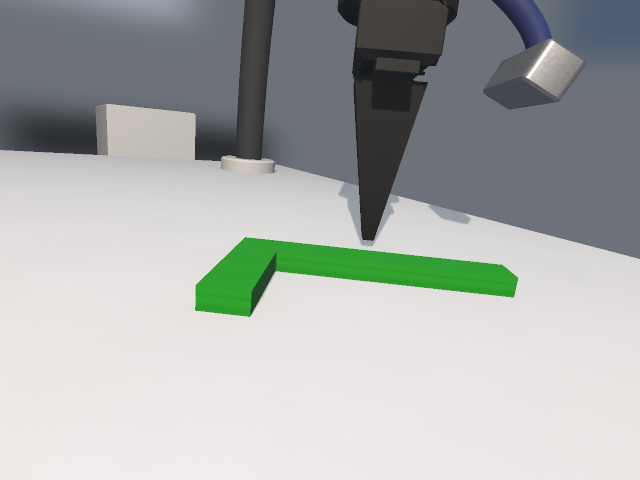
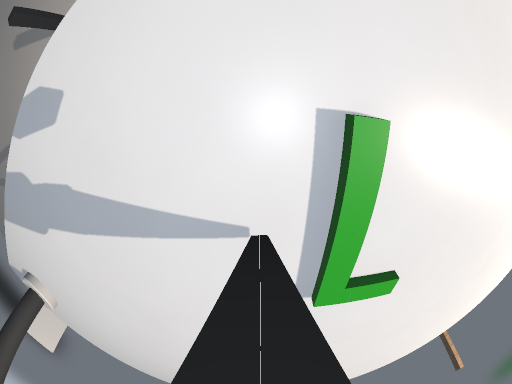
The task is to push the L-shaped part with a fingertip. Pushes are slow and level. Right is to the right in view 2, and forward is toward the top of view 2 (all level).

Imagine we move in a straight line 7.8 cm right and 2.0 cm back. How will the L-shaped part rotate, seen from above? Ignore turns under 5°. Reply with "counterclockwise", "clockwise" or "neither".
neither

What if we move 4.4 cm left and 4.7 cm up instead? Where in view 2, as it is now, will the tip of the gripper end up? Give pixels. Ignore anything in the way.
(159, 299)

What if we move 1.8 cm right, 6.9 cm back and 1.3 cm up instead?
(281, 317)

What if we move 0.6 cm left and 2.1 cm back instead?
(250, 264)

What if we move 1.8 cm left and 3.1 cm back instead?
(232, 274)

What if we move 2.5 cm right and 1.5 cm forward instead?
(304, 218)
